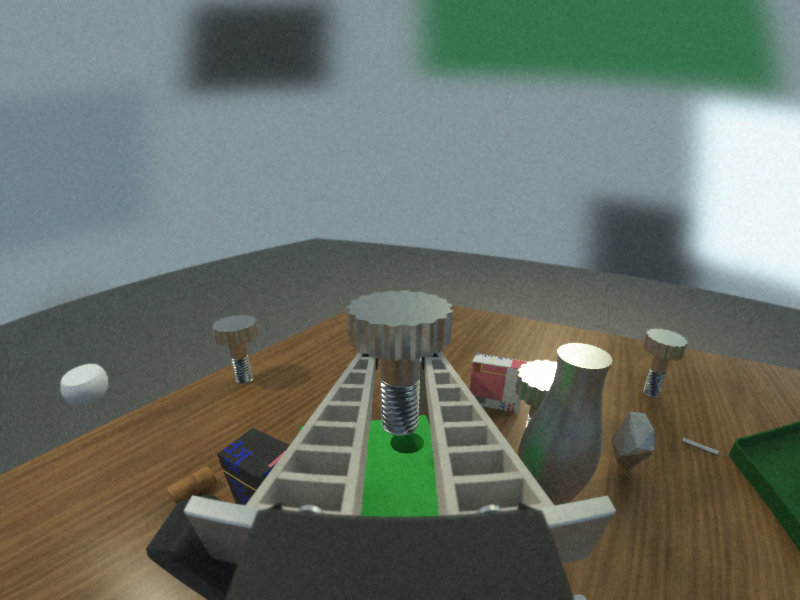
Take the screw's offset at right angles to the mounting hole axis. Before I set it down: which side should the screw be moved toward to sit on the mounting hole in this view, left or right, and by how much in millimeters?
Right, 4.1 millimeters

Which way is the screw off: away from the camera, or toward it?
toward

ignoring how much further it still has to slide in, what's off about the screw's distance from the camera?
it's too close
